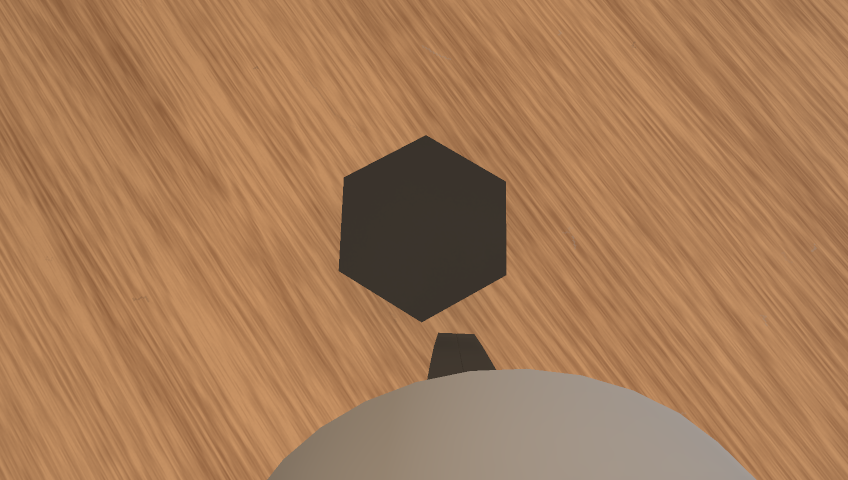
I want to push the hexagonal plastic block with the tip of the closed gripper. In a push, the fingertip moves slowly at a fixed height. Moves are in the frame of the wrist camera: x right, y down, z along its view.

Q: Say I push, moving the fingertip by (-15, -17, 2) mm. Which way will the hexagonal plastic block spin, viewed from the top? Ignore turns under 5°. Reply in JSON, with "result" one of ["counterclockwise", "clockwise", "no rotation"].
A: {"result": "clockwise"}

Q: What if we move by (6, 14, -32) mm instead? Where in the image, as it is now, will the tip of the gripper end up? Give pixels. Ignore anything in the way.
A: (489, 425)
